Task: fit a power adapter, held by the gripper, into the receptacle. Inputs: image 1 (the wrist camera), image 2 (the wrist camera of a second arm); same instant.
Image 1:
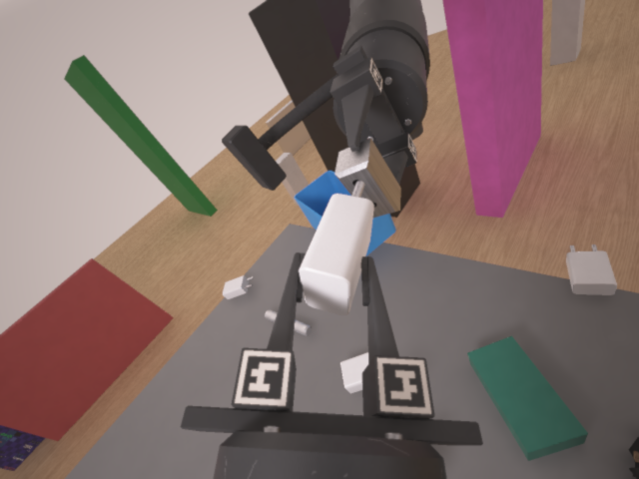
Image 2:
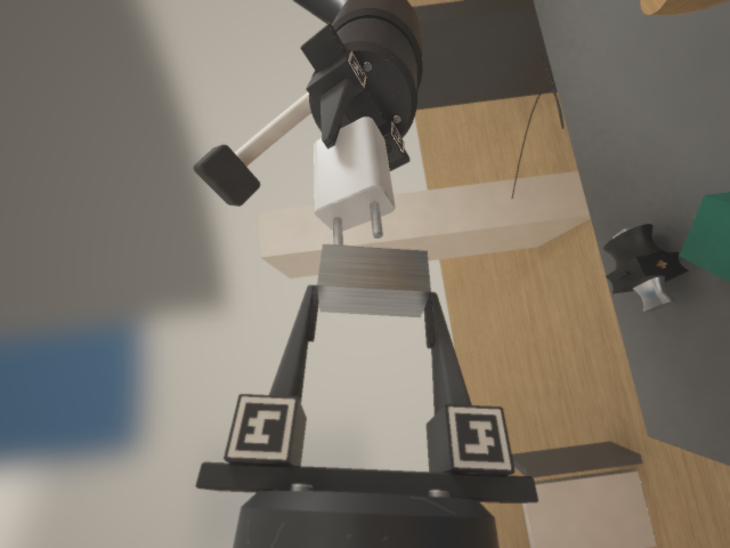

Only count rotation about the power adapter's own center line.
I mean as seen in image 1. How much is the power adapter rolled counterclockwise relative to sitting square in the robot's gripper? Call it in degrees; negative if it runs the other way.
6
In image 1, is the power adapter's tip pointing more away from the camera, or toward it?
Away
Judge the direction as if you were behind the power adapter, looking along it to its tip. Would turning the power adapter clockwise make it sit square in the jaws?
Yes
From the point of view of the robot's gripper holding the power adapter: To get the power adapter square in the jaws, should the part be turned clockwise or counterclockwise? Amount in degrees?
Clockwise, 6 deg
